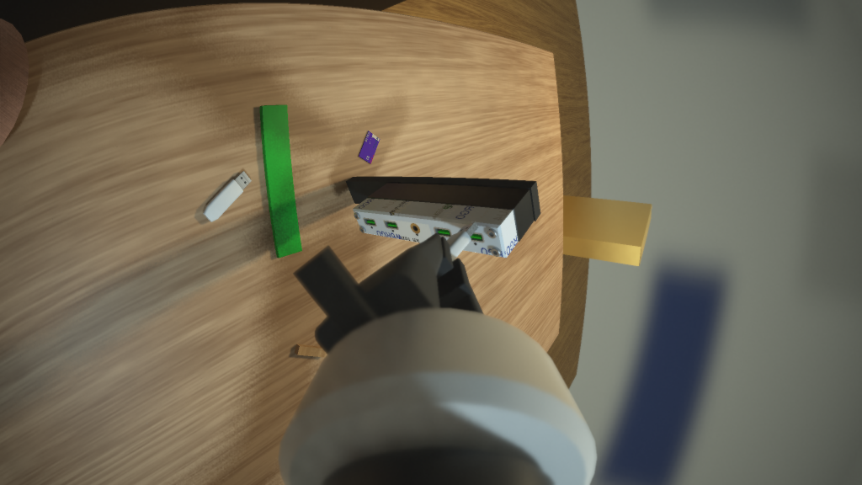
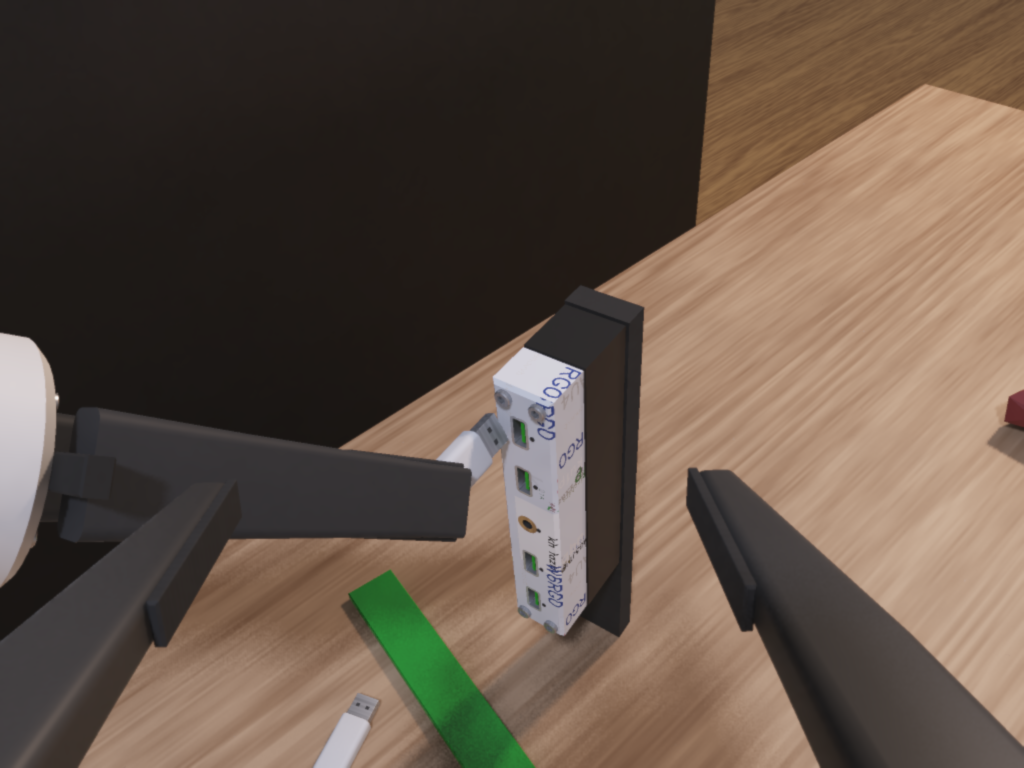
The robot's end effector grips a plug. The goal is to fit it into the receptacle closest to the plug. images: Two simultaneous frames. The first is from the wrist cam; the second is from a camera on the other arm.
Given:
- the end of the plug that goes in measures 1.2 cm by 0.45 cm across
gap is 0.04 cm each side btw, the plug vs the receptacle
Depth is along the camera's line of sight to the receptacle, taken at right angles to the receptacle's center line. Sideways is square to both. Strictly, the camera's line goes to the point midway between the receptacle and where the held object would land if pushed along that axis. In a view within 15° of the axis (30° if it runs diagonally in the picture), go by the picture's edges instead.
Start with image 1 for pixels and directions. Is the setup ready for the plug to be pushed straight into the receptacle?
No. Turn the plug 27 degrees clockwise, as seen from its rear end. Shift the plug 5.9 mm to the right and 6.3 mm away from the viewer. Then slide it straight in.

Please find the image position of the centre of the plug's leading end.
(470, 226)

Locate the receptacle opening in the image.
(474, 236)

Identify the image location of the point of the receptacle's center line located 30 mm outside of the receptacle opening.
(449, 264)

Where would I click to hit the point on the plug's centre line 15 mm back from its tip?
(458, 240)

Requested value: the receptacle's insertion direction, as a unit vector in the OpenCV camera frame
[0.57, -0.56, 0.60]

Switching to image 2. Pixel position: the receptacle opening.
(519, 433)

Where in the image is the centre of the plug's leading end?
(497, 426)

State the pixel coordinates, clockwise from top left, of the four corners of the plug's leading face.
(485, 412), (494, 412), (509, 439), (500, 439)

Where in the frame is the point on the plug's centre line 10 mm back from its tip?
(481, 443)

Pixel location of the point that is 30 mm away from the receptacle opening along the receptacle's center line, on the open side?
(468, 488)

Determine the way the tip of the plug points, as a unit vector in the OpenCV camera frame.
[0.55, -0.58, 0.60]

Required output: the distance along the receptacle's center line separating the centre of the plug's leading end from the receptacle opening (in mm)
1.4 mm

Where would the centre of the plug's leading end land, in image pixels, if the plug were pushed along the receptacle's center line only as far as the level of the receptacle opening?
(499, 423)

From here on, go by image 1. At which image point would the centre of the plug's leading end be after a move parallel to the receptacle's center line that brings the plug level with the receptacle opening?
(471, 225)
